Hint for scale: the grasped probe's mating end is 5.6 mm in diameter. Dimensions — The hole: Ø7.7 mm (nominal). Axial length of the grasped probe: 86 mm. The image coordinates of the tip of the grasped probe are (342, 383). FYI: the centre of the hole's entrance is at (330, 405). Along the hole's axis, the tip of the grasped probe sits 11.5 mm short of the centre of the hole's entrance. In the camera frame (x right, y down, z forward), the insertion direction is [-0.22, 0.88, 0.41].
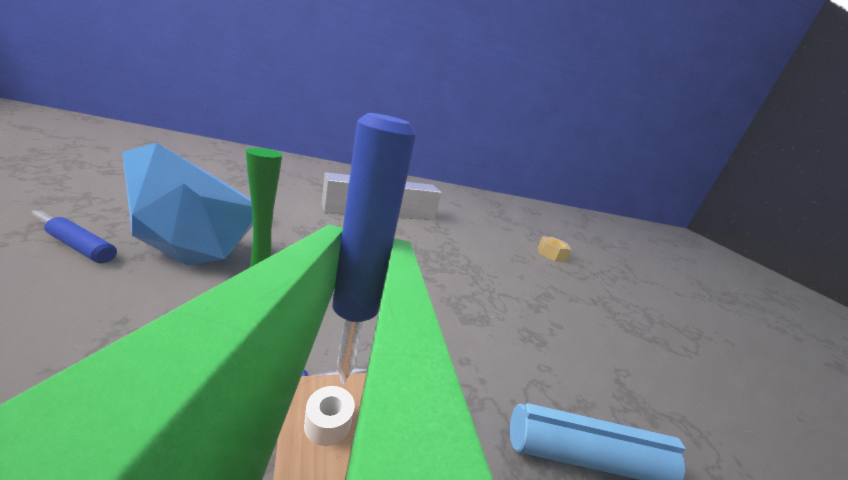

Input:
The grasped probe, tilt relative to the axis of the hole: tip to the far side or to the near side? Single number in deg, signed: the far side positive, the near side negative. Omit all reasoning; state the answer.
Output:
0

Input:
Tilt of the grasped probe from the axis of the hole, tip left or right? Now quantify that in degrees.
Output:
0 degrees

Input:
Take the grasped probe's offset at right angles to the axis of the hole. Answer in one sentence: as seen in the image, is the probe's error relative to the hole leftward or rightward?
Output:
Its error is rightward.

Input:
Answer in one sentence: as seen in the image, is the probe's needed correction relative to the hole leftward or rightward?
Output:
Its needed correction is leftward.

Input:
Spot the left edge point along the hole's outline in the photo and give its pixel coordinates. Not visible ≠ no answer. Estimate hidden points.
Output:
(319, 404)

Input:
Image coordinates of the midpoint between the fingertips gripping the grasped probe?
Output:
(365, 258)

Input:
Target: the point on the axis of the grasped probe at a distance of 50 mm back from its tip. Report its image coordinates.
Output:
(365, 254)

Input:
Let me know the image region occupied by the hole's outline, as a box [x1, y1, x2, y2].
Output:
[319, 396, 342, 415]

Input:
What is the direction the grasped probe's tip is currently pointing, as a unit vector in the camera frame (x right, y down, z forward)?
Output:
[-0.22, 0.88, 0.41]

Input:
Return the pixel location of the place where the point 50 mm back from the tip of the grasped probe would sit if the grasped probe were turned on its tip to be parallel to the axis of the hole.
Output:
(365, 254)

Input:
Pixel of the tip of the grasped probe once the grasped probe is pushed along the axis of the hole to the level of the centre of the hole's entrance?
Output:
(338, 406)
